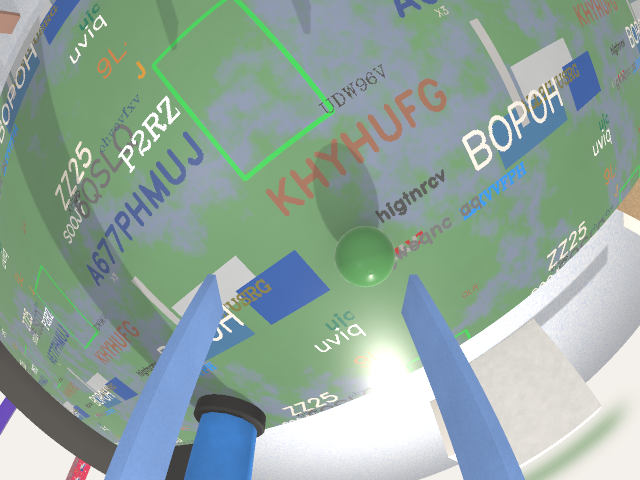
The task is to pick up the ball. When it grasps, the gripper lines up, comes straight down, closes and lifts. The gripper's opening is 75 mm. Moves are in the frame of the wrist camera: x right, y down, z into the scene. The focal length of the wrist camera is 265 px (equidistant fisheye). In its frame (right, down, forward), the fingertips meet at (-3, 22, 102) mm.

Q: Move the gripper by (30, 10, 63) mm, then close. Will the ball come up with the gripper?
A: No.

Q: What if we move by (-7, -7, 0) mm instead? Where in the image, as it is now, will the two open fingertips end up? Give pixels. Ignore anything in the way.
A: (204, 276) and (389, 277)

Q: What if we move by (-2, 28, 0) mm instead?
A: (221, 355) and (396, 356)
